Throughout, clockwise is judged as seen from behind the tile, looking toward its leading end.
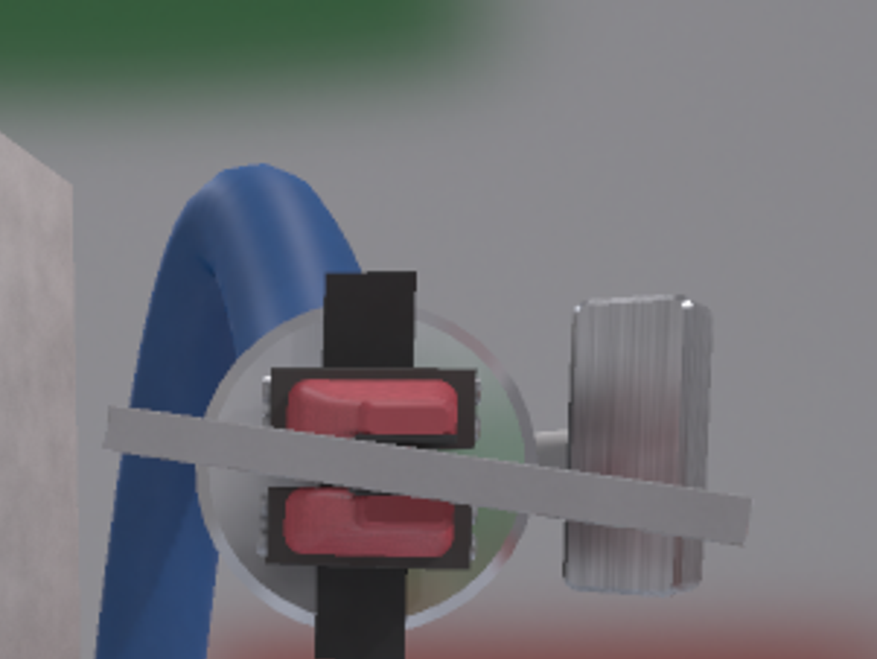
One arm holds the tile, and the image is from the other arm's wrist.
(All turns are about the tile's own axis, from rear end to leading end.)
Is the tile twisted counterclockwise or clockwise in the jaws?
counterclockwise
